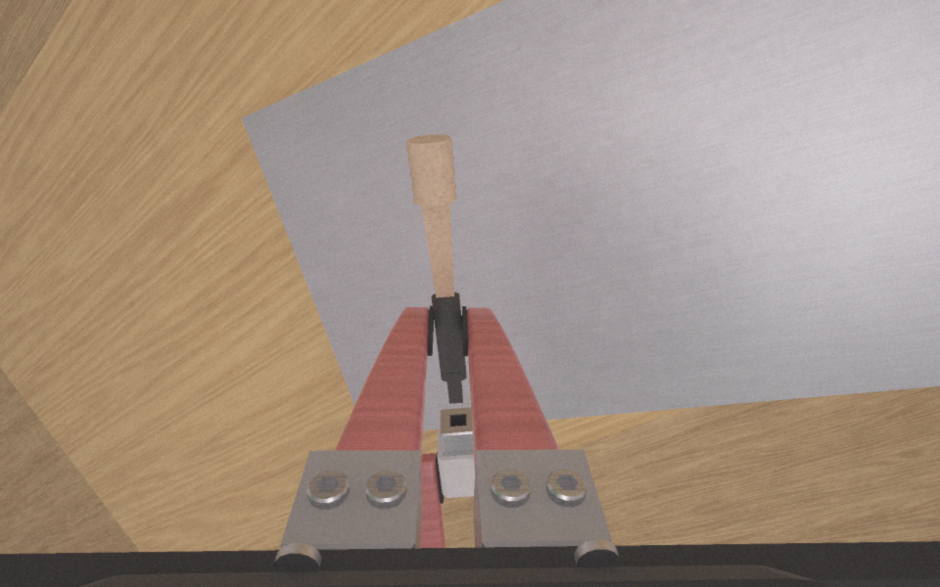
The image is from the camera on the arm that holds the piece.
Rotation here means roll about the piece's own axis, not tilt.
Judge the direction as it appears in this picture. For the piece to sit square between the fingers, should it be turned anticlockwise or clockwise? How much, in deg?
clockwise, 0.1°
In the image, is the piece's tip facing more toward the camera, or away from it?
away
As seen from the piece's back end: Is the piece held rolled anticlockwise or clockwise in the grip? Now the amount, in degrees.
anticlockwise, 0.1°
